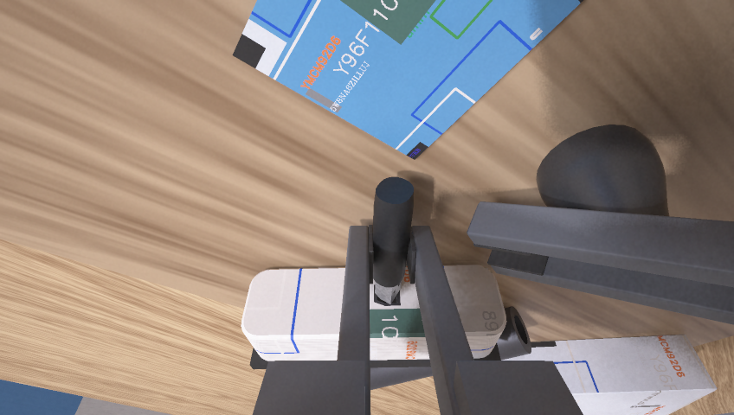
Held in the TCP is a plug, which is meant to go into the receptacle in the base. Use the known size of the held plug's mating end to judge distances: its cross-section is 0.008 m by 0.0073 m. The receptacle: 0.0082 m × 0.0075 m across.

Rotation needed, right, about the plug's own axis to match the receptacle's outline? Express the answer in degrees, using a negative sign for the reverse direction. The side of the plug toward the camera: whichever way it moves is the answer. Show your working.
Across its tip, its midline runs from (378, 287) to (395, 296)
Matched to the receptacle, that would run from (377, 291) to (396, 291)
So it's rolled about 31° left
Answer: 31

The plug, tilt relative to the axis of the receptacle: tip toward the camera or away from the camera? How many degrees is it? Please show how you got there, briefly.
If it were straight, the plug would be seen about 29° from end-on
It's seen about 31° from end-on
Its back end leans 31 - 29 = 2° away from the camera, so its tip points toward the camera
Answer: toward, 2 deg

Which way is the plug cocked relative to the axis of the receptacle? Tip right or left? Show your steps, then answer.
Tip at (387, 291)
50 mm back along its center line: (394, 196)
If it were straight, that would be at (387, 201)
The difference has a component of 6.9 px right
At about 3.66 px/mm, that's 6.9 / 3.66 = 1.9 mm
Its back end leans asin(1.9 / 50) = 2° that way, so its tip points left
Answer: left
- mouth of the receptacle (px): (386, 293)
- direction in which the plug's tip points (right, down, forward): [0.00, 0.69, 0.72]
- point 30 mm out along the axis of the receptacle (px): (386, 246)
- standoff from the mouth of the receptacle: 1.0 mm
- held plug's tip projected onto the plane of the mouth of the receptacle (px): (387, 293)
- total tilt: 3 deg
